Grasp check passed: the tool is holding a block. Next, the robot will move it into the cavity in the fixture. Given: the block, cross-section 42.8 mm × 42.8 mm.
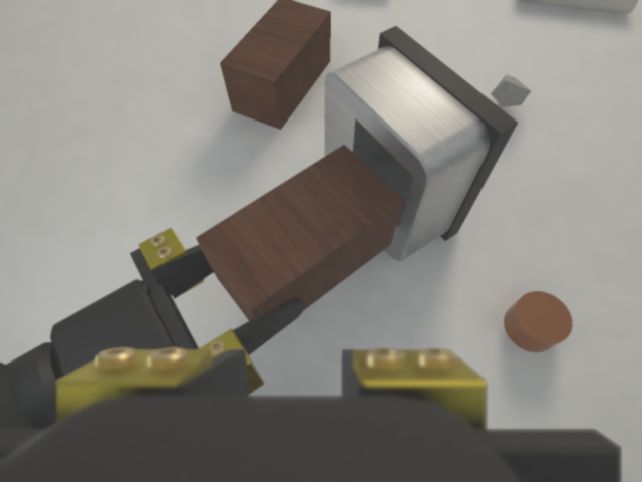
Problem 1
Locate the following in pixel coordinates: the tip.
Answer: [369, 196]
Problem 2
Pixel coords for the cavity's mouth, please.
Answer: [378, 175]
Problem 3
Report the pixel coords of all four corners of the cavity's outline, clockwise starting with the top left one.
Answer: [355, 118], [414, 176], [399, 227], [350, 174]
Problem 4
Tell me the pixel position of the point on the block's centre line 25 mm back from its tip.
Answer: [332, 222]
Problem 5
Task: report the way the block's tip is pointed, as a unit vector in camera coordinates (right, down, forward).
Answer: [0.78, -0.55, 0.30]
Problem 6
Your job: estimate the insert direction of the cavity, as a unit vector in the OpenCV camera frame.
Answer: [0.83, -0.50, 0.27]
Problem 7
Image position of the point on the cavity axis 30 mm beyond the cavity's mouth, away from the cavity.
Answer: [330, 203]
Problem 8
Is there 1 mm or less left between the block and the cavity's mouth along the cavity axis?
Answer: no
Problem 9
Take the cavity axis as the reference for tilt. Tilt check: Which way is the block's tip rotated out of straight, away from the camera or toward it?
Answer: The tip is rotated 2° away from the camera.
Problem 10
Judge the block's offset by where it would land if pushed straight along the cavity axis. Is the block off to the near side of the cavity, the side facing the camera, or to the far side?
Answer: far
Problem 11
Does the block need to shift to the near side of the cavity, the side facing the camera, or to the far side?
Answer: near
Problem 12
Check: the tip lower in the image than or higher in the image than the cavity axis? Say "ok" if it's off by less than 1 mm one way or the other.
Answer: lower
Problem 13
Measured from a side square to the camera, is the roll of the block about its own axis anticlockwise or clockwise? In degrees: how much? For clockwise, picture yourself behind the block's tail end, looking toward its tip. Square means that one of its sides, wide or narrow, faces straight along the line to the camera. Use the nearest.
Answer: 25 degrees anticlockwise
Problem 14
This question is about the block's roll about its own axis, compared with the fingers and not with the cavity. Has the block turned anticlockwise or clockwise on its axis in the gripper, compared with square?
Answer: clockwise
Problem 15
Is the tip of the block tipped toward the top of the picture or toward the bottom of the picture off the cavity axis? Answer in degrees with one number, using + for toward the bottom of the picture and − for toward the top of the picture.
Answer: -4
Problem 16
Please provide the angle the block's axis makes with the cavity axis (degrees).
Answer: 5
